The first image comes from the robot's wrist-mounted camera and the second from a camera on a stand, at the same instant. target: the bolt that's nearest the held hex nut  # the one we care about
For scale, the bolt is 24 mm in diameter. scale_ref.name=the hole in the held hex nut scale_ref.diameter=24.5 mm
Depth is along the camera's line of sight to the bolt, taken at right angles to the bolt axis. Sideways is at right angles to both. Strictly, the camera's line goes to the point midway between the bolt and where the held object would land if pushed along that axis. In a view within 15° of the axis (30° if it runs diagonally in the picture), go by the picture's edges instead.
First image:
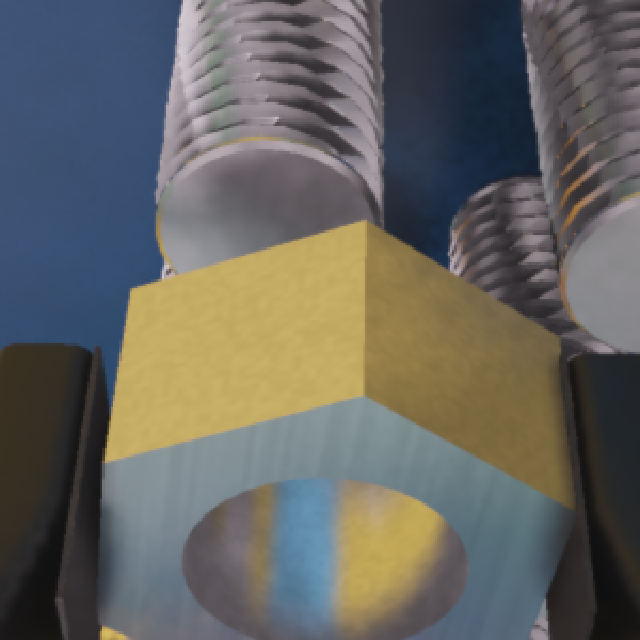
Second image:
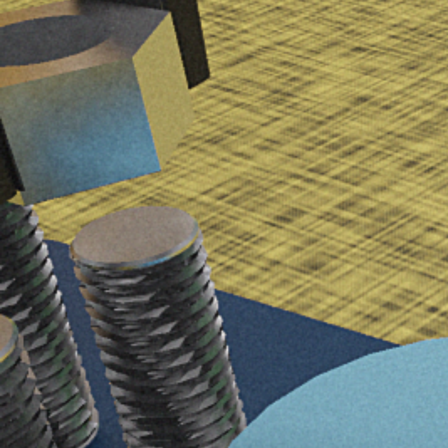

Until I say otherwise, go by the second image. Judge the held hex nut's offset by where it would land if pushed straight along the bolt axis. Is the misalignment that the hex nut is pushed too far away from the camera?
No
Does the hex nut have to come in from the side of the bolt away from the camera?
No
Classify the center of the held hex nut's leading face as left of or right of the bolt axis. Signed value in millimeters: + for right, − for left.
-7
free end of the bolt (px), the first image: [268, 235]
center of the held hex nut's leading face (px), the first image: [330, 394]
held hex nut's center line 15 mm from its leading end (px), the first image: [326, 520]
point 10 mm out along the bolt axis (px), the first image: [264, 302]
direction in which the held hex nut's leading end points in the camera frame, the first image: [0.03, -0.71, 0.70]
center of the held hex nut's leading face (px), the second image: [70, 150]
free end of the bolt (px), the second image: [134, 233]
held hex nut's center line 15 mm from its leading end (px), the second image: [47, 70]
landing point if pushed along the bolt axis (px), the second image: [97, 247]
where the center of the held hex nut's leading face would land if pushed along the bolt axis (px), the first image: [332, 258]
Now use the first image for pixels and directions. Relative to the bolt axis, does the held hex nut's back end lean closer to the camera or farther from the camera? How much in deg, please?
1 deg farther
